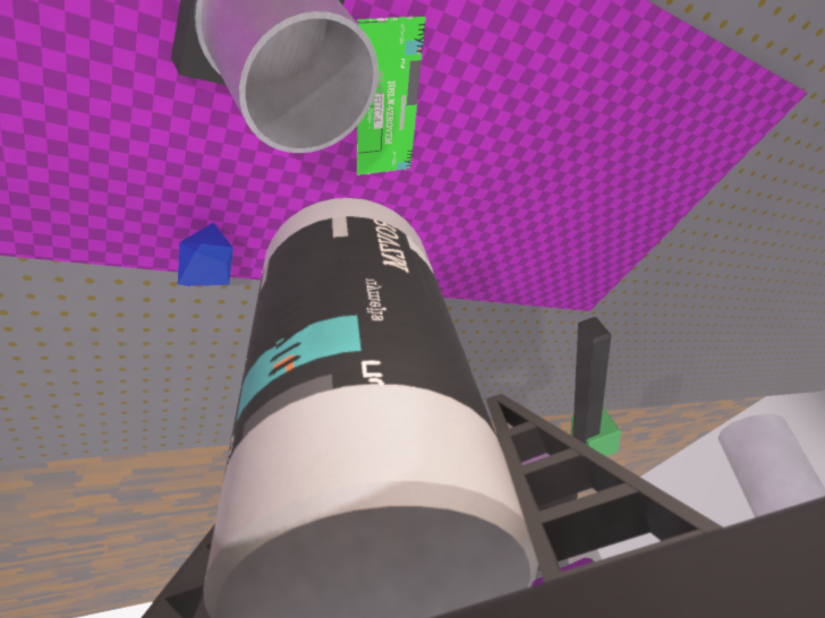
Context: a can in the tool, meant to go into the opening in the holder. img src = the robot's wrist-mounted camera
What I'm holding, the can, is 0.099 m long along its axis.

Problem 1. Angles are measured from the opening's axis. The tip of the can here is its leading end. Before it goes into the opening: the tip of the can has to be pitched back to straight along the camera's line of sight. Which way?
Toward the lens
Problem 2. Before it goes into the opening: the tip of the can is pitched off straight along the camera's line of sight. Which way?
Away from the lens
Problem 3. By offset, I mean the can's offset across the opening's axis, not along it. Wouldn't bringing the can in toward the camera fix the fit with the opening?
No
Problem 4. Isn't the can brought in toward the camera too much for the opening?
Yes
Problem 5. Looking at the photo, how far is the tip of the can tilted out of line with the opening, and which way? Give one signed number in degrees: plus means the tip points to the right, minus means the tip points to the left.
9°
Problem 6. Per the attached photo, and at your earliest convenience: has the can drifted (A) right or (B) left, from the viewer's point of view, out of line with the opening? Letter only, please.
B
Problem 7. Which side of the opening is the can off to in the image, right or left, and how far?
Left, 22 mm
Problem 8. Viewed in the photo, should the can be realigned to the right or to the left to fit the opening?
Right
